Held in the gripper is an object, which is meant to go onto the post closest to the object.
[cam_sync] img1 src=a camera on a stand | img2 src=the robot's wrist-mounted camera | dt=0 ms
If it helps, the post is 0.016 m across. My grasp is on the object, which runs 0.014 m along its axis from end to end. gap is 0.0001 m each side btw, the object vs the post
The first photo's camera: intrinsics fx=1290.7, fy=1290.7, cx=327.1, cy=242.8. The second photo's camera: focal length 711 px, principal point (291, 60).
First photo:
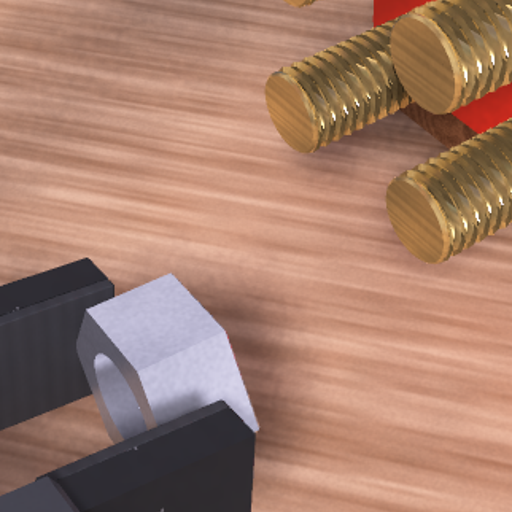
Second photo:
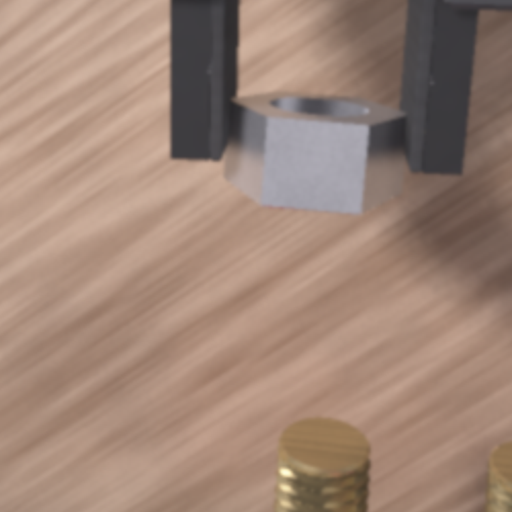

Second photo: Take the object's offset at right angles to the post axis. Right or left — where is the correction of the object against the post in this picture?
Right
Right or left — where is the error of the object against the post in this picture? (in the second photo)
Left
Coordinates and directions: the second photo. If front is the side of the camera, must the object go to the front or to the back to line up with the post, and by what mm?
To the front, 1.4 mm.
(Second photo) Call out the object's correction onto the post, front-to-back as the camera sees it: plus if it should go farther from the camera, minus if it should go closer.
-1.4 mm
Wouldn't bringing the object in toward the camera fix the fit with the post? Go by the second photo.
Yes
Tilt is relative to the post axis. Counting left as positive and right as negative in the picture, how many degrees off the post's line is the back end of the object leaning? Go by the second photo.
-1.7°
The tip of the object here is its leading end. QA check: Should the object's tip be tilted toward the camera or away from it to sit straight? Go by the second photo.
The tip should be tilted 2.7° toward the camera.
